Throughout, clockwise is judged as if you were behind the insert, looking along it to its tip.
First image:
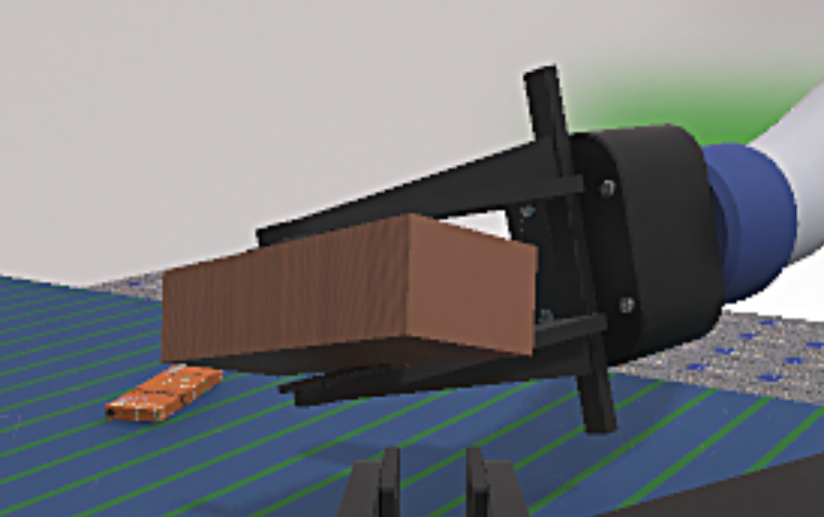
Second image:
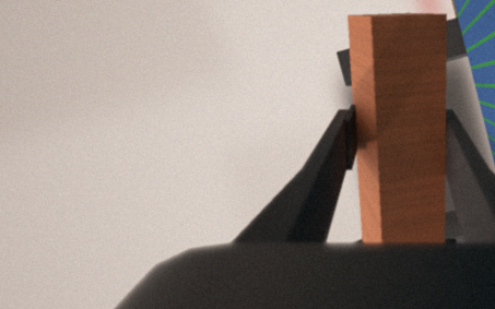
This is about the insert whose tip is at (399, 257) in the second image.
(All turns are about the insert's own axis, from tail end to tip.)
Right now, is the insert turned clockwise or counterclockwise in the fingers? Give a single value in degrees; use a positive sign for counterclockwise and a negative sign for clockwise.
17
